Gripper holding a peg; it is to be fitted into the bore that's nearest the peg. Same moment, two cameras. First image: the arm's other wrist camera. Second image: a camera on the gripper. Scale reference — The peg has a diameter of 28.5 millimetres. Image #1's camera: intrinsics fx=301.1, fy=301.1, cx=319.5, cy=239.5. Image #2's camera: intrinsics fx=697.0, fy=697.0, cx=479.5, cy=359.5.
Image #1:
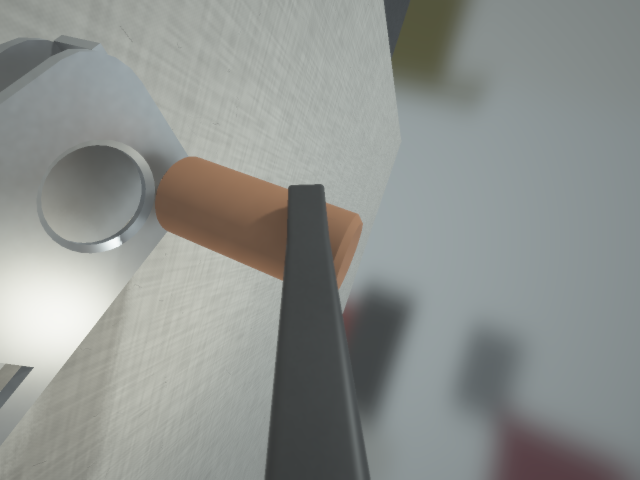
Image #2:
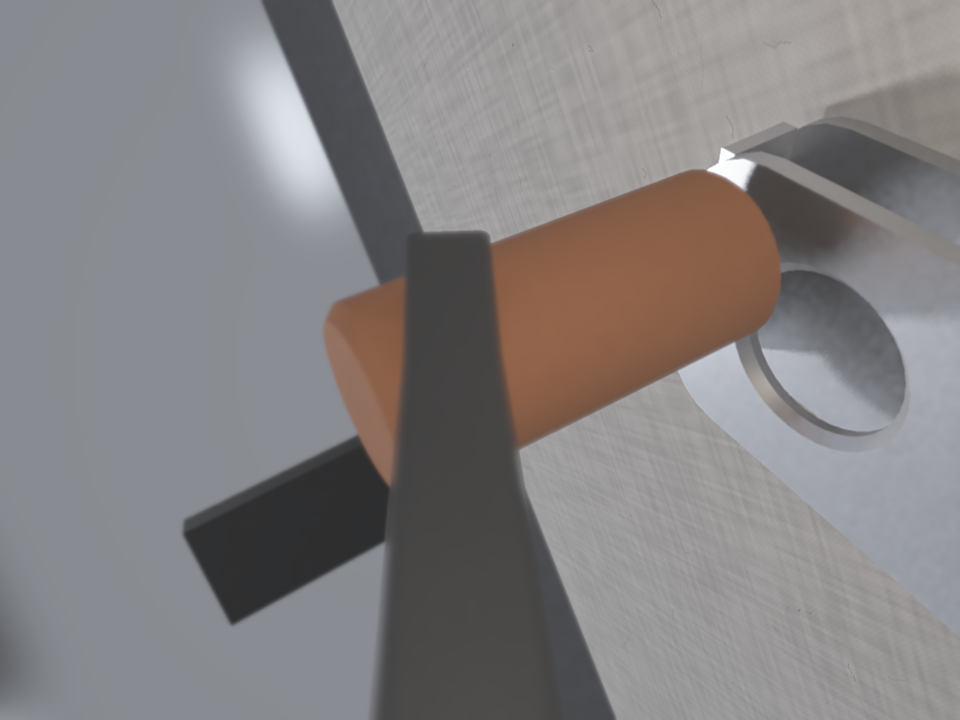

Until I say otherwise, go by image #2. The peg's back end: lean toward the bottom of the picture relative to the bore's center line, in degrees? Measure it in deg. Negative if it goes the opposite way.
-2
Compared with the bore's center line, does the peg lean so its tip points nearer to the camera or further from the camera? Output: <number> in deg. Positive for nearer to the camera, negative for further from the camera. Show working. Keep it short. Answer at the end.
If it were straight, the peg would be seen about 52° from end-on
It's seen about 50° from end-on
Its back end leans 52 - 50 = 2° nearer to the camera, so its tip points further from the camera
Answer: -2
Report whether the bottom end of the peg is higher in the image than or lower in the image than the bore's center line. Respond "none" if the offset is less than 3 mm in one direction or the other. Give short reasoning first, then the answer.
Tip at (718, 252), bore at (810, 359)
Gap along the axis ≈ 7.0 mm
Pushed straight in, it lands at (750, 236)
Its miss has a component of 136.8 px toward the top of the picture
Scale that way ≈ 6.06 px/mm
Offset = 136.8 / 6.06 = 22.6 mm
Answer: Higher
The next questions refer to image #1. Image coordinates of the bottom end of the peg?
(183, 194)
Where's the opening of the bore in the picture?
(106, 198)
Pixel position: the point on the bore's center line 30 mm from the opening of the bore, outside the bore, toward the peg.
(186, 230)
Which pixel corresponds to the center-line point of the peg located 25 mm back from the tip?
(242, 217)
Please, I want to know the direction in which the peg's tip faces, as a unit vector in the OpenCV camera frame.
[-0.91, -0.35, 0.22]
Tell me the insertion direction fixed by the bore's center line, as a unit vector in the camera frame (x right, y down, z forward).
[-0.91, -0.33, 0.26]
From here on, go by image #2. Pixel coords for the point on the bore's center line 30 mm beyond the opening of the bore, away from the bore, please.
(670, 440)
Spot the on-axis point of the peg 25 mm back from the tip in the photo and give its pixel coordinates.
(595, 306)
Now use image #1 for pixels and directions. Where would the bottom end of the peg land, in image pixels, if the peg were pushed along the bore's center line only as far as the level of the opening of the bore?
(167, 188)
